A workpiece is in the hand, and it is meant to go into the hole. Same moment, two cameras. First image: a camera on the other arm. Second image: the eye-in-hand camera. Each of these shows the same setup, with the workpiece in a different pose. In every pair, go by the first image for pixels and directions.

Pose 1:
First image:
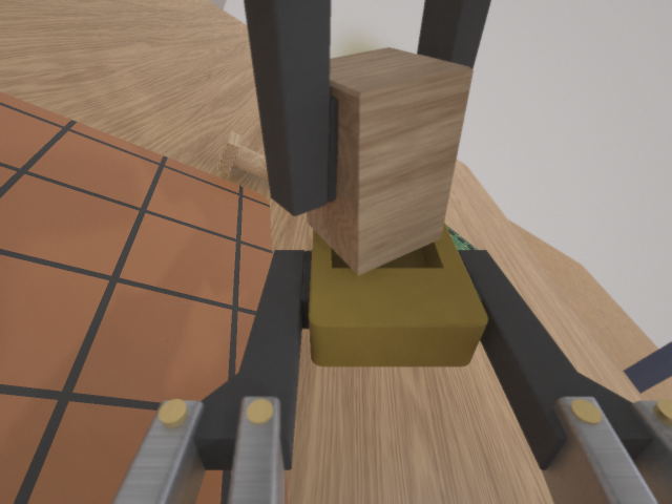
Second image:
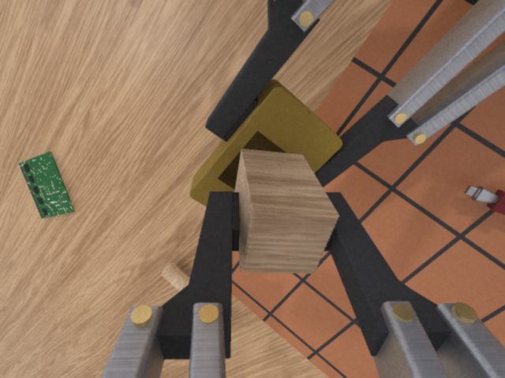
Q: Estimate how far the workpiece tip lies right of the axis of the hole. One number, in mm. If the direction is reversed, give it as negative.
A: -3
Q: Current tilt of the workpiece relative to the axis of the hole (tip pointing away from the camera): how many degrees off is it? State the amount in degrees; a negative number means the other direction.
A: 2
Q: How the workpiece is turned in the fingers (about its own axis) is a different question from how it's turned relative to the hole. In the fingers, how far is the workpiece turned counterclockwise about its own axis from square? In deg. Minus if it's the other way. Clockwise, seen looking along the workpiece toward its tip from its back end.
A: -7
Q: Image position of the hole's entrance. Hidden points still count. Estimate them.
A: [381, 235]
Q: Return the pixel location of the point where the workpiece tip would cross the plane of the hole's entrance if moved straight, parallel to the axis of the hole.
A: [371, 234]

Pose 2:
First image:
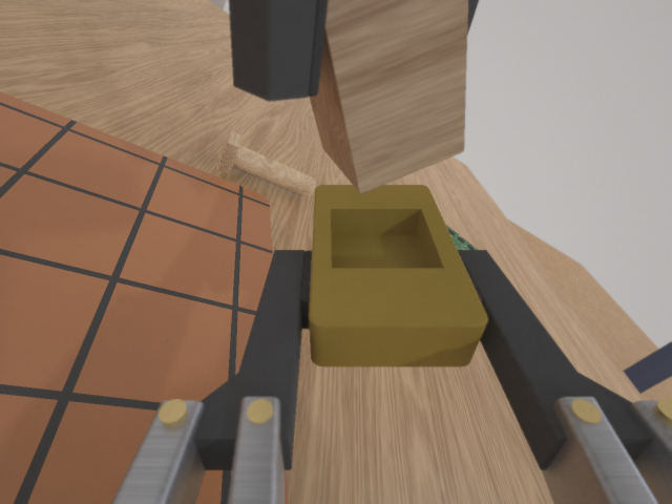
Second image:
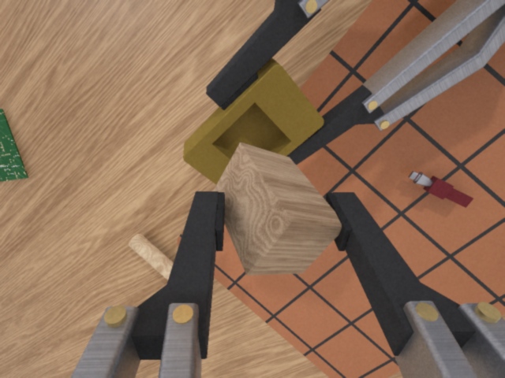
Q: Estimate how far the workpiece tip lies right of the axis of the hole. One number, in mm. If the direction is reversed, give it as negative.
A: -1
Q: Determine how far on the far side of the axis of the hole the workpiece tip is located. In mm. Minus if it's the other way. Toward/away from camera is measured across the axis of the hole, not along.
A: 6
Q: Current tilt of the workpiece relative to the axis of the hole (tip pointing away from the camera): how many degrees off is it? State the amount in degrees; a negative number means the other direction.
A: 7
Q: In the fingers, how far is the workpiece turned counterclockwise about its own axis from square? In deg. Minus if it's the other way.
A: -28
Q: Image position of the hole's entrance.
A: [381, 235]
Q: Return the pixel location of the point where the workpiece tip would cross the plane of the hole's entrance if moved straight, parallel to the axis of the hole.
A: [379, 223]

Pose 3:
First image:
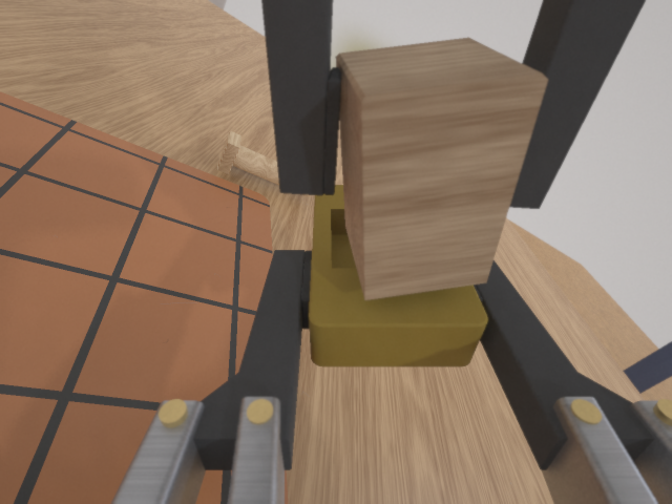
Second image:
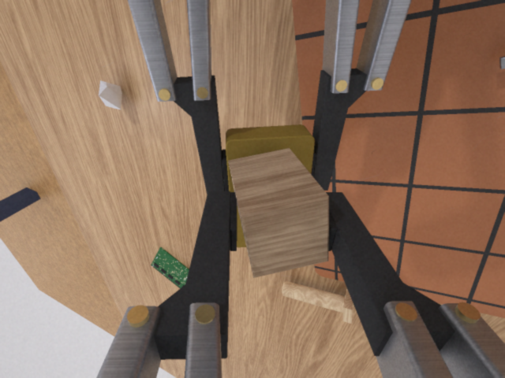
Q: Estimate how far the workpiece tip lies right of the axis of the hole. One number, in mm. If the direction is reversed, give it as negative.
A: 8
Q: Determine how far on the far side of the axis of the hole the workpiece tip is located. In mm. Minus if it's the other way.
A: -14
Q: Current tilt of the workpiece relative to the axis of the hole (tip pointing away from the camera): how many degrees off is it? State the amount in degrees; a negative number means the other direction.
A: 4
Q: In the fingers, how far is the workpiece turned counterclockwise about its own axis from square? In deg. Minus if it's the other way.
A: 10
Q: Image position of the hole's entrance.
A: [381, 235]
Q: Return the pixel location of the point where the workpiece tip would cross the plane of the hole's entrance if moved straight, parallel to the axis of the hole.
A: [405, 268]

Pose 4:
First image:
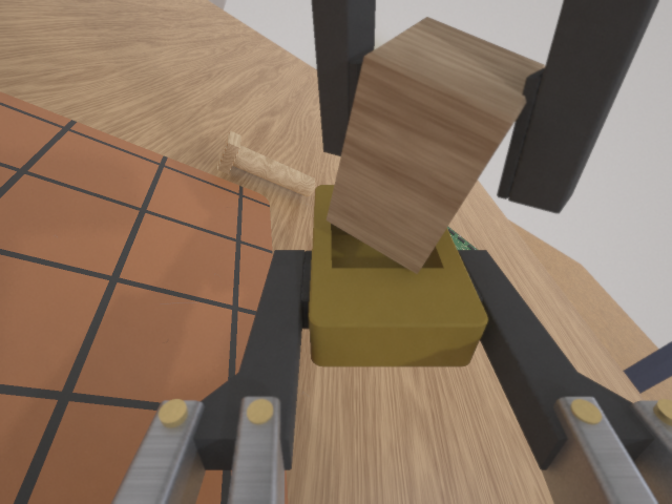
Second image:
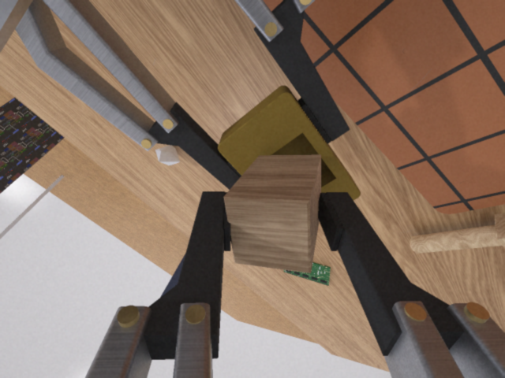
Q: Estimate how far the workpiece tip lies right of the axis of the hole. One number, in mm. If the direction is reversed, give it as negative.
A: 3
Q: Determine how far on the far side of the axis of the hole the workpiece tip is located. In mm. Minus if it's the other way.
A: 1
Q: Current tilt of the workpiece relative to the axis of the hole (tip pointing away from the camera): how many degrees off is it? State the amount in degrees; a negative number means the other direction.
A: 12
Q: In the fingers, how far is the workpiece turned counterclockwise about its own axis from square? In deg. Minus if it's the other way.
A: 8
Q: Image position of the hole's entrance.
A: [381, 235]
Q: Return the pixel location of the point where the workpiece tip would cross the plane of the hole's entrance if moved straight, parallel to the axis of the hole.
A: [390, 235]
